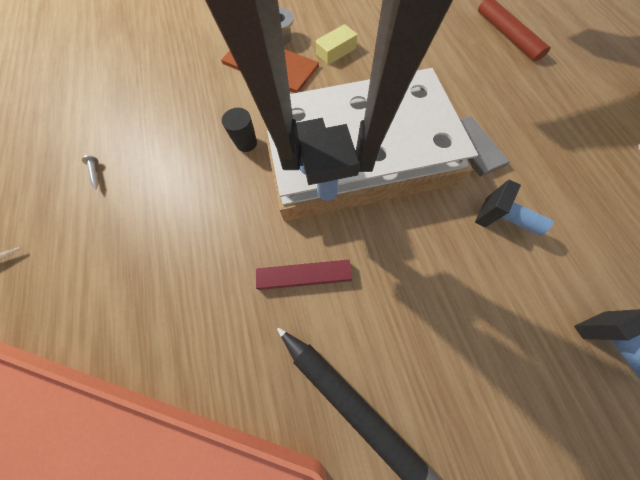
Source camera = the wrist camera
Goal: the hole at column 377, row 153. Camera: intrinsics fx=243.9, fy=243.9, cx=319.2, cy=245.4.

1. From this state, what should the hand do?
Move the gripped rod 25.3 mm right and 36.9 mm away from the camera. Then guide it straight in.

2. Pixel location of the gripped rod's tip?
[327, 191]

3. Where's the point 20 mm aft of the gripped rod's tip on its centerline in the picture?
[327, 169]

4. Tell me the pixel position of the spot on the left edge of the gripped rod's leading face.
[317, 190]

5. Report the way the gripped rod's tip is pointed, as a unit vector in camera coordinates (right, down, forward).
[0.03, 0.32, 0.95]

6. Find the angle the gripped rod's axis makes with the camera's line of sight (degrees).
31.4

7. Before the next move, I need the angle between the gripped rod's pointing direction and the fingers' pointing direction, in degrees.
0.0

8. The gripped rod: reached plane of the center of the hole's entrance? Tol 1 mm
no

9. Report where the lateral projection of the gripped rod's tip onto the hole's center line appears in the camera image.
[379, 145]

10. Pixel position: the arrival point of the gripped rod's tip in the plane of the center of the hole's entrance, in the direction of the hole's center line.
[327, 198]

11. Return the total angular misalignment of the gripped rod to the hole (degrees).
0.0
